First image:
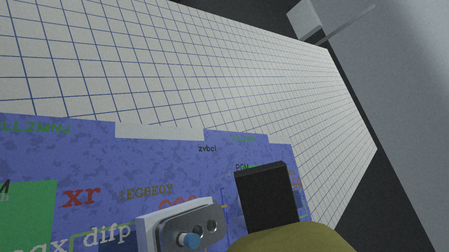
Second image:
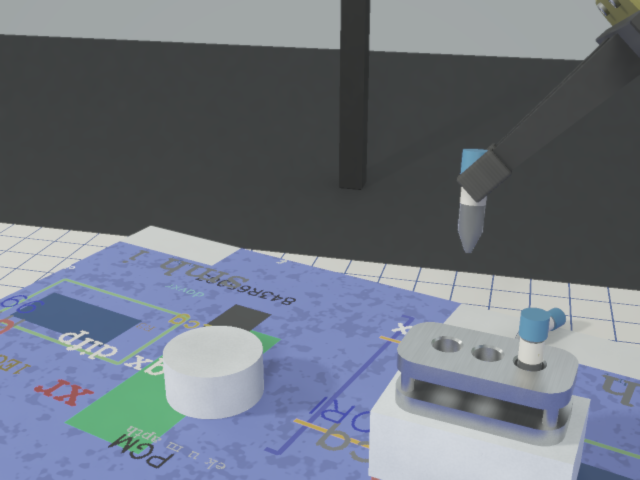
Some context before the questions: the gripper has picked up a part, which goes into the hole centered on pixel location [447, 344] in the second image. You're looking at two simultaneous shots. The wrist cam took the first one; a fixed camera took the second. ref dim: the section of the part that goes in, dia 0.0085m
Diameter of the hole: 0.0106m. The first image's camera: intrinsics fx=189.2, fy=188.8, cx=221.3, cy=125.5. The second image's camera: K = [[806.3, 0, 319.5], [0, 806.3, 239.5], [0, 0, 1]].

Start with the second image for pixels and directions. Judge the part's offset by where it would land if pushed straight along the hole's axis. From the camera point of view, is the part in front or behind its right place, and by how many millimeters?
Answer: In front, 9 mm
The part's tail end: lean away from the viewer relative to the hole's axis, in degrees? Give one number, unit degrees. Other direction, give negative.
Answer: +11.2
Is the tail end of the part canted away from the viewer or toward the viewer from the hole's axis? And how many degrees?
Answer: away, 11.2 deg
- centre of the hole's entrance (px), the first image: [212, 225]
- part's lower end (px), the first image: [234, 219]
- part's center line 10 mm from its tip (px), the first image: [244, 222]
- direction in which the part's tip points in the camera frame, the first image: [-0.66, 0.15, 0.74]
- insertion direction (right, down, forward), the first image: [-0.61, 0.34, 0.72]
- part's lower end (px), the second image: [467, 252]
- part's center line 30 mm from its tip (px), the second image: [476, 165]
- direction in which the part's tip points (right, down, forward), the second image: [-0.06, 0.97, 0.22]
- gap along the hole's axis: 43 mm
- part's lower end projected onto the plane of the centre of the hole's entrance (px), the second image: [459, 358]
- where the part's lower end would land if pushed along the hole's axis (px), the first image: [204, 218]
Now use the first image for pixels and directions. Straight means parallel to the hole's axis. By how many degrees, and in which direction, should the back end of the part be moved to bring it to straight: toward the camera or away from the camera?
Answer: 5.1°, toward the camera
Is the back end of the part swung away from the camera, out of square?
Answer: Yes
